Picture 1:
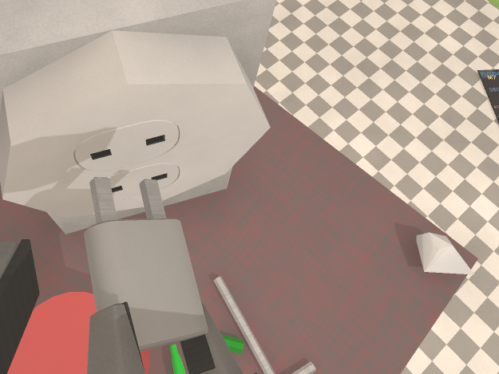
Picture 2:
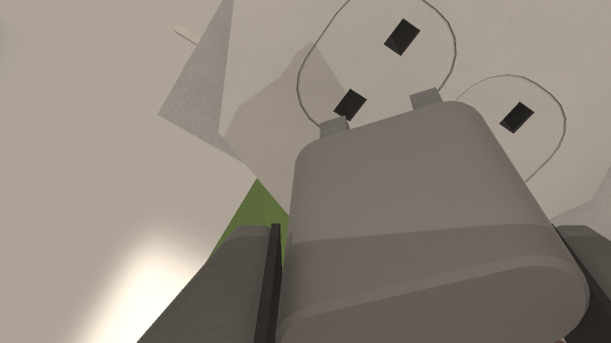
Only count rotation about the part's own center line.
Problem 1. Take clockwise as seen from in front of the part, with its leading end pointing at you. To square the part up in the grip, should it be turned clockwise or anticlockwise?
anticlockwise
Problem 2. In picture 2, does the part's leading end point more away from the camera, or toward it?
away
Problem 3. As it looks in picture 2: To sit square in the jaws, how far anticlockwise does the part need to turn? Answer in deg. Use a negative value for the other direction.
-20
